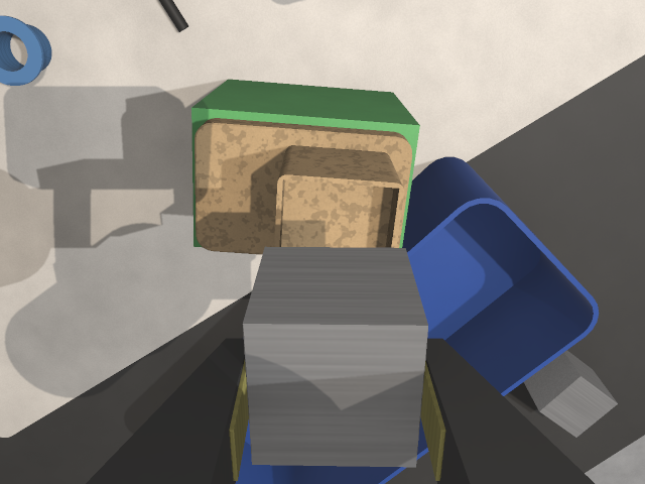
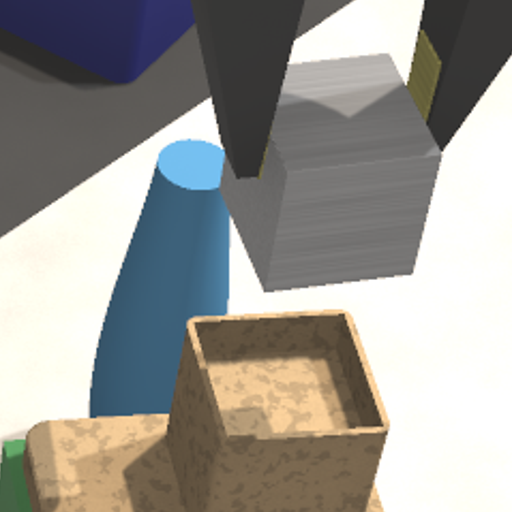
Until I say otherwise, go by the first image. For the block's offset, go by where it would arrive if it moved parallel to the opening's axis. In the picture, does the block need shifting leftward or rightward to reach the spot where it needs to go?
It needs shifting rightward.

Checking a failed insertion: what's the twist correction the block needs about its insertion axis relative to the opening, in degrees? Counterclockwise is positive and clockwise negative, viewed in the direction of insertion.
-4.4°

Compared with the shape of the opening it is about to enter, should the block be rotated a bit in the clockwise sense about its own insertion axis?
Yes

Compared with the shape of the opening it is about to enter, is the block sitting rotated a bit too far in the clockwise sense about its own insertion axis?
No
